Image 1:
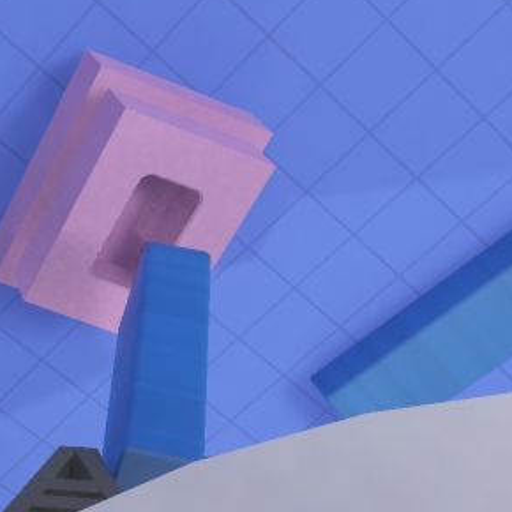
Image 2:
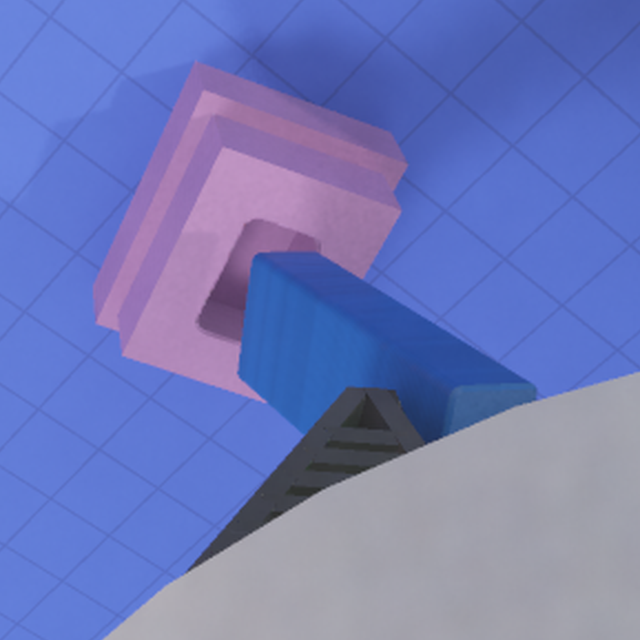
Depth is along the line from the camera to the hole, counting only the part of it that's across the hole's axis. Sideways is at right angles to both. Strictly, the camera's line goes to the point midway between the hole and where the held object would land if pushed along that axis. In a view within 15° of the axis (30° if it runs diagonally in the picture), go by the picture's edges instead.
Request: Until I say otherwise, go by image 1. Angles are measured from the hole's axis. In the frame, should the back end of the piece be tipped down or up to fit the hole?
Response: up
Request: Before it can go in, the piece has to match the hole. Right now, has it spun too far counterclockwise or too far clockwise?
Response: counterclockwise
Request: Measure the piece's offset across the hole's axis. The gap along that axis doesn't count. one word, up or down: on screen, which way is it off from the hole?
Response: down
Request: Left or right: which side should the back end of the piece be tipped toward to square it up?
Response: Right
